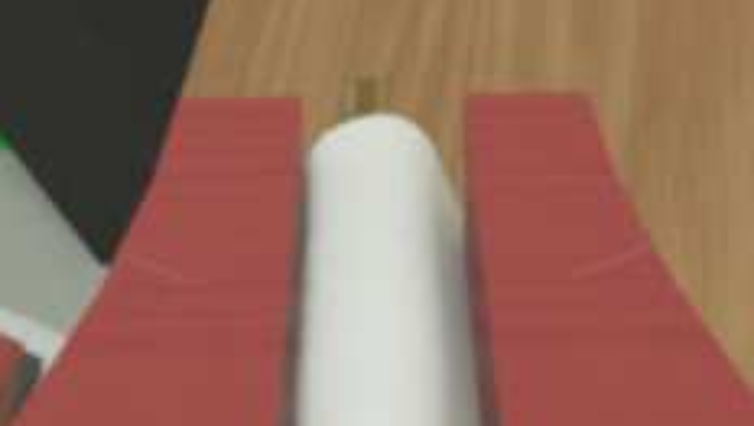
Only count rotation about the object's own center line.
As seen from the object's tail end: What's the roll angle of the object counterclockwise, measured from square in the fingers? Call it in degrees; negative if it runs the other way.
20
